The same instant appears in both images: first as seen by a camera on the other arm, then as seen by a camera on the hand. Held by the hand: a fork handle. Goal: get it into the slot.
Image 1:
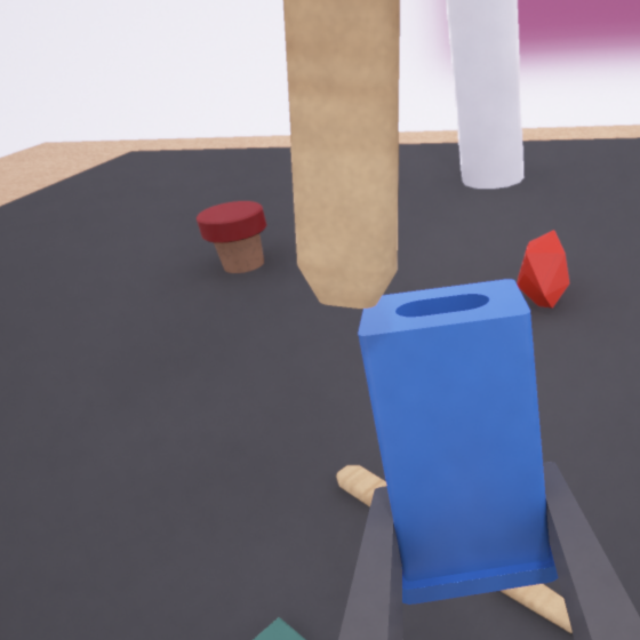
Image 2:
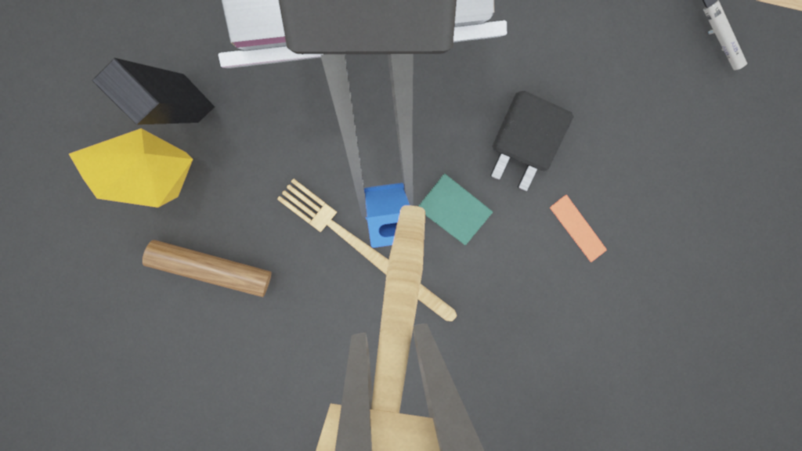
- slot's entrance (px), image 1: (442, 304)
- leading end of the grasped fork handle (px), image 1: (348, 301)
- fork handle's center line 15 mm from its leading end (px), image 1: (345, 160)
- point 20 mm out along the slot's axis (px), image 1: (420, 142)
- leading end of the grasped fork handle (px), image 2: (413, 209)
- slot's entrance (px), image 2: (391, 229)
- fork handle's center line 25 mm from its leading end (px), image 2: (410, 228)
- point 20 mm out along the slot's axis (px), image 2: (396, 249)
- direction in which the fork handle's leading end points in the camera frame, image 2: [0.07, -0.32, 0.95]
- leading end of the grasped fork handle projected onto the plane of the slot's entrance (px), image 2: (411, 205)
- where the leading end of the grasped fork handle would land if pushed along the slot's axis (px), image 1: (356, 346)
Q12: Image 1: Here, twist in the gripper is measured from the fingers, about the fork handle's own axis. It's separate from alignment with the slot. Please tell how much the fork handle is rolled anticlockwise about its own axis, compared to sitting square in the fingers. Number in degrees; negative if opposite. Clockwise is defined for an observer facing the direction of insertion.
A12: -13.2
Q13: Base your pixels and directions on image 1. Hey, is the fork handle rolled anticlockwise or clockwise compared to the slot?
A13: clockwise
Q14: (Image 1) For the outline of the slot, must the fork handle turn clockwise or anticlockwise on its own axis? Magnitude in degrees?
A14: 12.8 deg anticlockwise
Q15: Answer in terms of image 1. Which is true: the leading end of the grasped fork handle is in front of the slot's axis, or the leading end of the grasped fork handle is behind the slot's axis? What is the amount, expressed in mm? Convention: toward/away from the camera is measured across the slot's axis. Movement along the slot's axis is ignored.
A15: 10 mm in front
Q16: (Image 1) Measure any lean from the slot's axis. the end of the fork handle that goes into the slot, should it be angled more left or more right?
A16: right
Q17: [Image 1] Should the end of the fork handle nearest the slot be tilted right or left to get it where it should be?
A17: right
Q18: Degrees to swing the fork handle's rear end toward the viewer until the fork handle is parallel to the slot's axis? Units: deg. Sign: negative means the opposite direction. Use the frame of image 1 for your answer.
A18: -5.7
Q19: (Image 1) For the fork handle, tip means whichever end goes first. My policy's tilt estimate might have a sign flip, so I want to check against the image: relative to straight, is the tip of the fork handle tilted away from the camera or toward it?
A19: The tip is tilted away from the camera.
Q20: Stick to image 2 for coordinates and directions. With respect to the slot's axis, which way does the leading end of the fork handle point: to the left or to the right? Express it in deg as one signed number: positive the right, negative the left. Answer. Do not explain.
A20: 8.5
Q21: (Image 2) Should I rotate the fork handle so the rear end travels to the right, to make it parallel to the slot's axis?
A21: yes
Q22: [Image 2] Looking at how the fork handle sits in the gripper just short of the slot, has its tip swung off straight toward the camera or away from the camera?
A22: Its tip has swung 6.6° away from the camera.
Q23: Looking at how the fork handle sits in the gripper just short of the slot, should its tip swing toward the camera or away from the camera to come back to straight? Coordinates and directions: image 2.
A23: Its tip should swing 6.6° toward the camera.
